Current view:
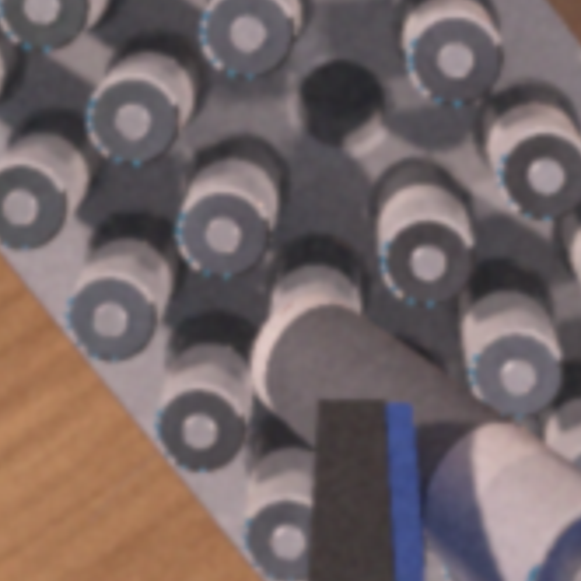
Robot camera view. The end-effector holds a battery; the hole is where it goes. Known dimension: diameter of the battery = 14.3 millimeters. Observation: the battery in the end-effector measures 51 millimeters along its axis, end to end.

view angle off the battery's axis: 37.6°
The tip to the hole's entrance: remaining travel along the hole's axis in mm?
Hard to tell from nearly end-on: about 68 to 93 mm. A side view would help.
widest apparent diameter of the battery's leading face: 127 px
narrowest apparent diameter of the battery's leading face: 99 px
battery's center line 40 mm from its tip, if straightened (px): (287,543)
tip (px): (305,353)
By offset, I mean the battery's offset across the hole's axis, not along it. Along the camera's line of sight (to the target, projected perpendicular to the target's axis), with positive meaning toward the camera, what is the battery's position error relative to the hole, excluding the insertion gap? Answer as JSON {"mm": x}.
{"mm": -10.3}
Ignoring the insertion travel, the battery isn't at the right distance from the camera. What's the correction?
Bring it closer to the camera.
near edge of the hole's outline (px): (344,61)
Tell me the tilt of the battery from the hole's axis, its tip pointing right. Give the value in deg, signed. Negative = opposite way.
-31.4
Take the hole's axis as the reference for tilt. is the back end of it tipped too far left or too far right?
right
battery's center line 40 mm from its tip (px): (520,524)
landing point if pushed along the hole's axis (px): (323,164)
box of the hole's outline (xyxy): [295, 61, 385, 150]
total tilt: 31.4°
